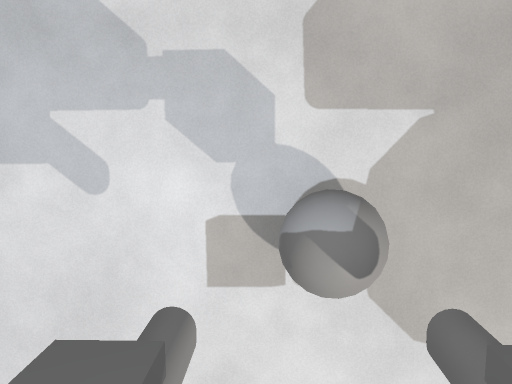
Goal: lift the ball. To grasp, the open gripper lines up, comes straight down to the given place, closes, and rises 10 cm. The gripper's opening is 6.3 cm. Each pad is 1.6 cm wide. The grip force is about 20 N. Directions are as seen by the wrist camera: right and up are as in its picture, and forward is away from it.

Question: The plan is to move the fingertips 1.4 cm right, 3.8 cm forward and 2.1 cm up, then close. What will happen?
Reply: It's held firmly, and lifts cleanly.

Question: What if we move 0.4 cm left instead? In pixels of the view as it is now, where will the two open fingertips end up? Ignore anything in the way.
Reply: (183, 331) and (408, 333)

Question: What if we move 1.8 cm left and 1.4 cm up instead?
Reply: (135, 283) and (359, 284)
